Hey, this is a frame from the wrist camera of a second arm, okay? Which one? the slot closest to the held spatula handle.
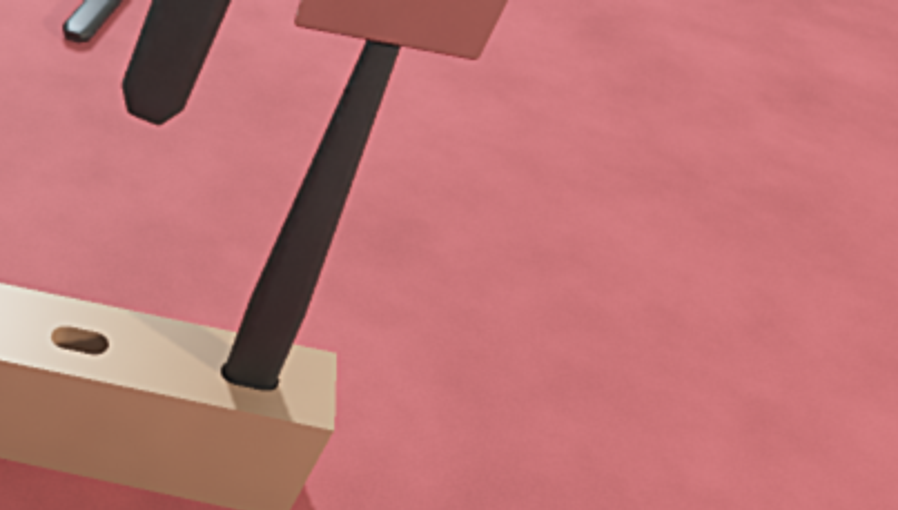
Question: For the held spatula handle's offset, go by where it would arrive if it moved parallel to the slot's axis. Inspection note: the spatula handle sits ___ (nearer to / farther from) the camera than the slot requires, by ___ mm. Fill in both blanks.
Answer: Farther from, 3.8 mm

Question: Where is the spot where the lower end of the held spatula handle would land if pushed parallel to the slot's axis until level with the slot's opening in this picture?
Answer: (103, 333)

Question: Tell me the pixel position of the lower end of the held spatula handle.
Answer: (145, 115)

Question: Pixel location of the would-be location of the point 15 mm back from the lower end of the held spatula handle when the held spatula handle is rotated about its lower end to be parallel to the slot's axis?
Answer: (160, 35)

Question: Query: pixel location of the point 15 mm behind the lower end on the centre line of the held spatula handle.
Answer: (176, 36)

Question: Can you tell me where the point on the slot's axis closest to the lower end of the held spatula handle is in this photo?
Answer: (116, 122)

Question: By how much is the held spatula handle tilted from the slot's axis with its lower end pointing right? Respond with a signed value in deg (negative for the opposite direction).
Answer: -11

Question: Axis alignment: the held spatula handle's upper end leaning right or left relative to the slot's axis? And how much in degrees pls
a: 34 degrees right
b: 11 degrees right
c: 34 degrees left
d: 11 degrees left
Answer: b

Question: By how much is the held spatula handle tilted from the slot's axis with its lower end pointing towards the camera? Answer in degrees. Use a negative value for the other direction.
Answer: 5

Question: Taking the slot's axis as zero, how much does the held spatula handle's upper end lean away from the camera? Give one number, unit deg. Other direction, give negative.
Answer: 5

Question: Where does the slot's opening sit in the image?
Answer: (79, 340)
